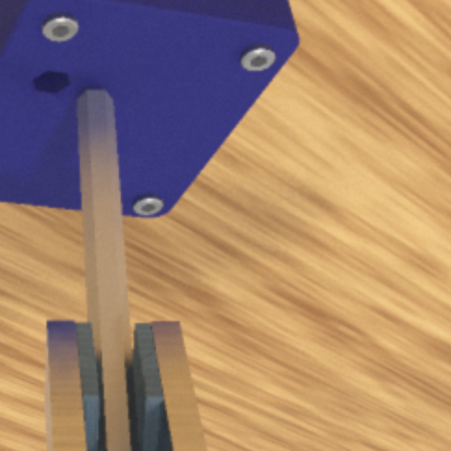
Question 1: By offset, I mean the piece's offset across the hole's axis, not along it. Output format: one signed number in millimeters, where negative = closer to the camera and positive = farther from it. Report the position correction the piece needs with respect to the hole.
-3
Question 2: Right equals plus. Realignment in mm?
-6 mm
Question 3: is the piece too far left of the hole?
no
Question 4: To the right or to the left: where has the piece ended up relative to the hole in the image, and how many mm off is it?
To the right, 6 mm
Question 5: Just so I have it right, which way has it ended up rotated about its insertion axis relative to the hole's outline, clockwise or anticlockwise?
Anticlockwise
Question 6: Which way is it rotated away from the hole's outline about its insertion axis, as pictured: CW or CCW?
CCW
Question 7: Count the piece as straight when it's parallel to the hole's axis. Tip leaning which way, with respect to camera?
Away from the camera.
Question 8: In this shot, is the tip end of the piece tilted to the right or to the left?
It's tilted to the right.
